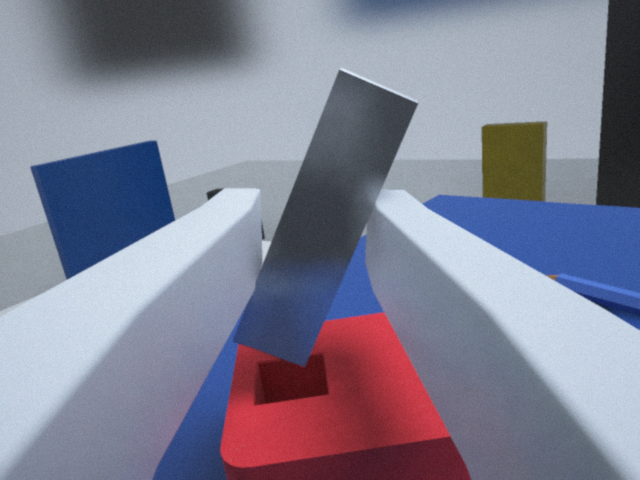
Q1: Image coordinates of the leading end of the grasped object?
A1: (271, 339)

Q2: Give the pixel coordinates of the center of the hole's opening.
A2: (290, 376)

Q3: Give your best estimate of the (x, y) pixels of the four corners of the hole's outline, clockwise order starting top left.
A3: (257, 362), (322, 352), (328, 393), (253, 404)

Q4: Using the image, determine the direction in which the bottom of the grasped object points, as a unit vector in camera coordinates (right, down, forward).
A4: [-0.38, 0.91, 0.19]

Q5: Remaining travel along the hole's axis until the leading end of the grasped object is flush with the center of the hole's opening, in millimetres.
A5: 12.5 mm

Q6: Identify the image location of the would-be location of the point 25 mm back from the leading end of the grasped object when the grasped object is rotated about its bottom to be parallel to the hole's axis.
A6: (255, 250)

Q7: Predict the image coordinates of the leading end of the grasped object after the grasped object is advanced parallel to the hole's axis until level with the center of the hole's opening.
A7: (278, 380)

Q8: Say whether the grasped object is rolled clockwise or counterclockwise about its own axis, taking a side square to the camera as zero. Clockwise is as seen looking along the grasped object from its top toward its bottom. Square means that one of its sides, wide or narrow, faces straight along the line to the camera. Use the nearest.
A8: counterclockwise

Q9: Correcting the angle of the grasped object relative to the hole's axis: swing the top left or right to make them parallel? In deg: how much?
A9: 30 degrees left

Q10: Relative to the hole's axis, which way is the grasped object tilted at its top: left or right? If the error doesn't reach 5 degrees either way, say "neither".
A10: right

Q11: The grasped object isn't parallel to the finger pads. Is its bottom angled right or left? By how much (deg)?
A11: 22 degrees left

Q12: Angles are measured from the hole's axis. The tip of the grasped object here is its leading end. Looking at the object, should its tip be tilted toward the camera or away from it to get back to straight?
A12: away

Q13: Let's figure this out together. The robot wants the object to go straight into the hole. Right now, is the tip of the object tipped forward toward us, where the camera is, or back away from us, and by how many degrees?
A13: Forward toward us, 2 degrees.

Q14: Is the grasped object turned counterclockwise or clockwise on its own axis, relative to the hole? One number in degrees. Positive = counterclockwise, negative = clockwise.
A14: -4

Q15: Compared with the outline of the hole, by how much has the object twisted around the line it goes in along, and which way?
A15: Clockwise, 4°.

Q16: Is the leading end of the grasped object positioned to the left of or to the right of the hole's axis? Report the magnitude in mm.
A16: 3.3 mm left
